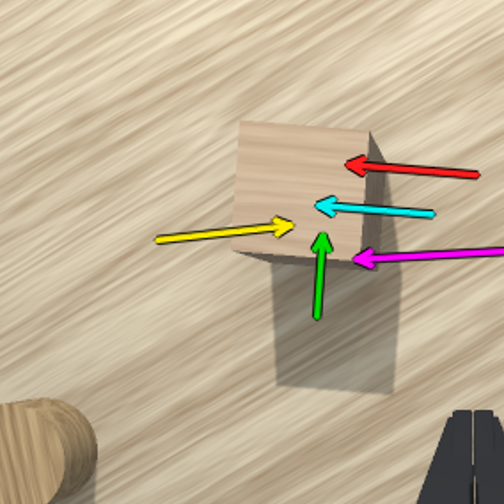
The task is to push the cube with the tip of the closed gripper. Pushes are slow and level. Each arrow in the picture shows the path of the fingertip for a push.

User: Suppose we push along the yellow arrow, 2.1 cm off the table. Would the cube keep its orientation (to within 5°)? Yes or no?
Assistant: No
